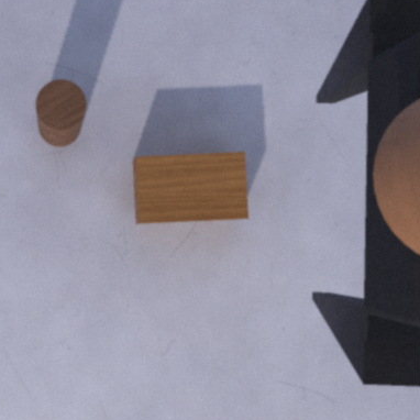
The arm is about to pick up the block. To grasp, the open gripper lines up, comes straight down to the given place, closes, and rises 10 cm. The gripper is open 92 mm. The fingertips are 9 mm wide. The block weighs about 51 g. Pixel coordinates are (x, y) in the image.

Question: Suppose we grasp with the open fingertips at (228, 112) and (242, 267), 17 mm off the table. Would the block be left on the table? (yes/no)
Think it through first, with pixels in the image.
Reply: Way in: clear.
The fingers overlap it by 19 mm from their tips.
Width at the pads: 38 mm
Once gripped, the pads press on it head-on.
Weight: about 51 g
Center of mass: (189, 188), 29 mm horizontally from the middle of where it's gripped
The pads can hold that.
Answer: no
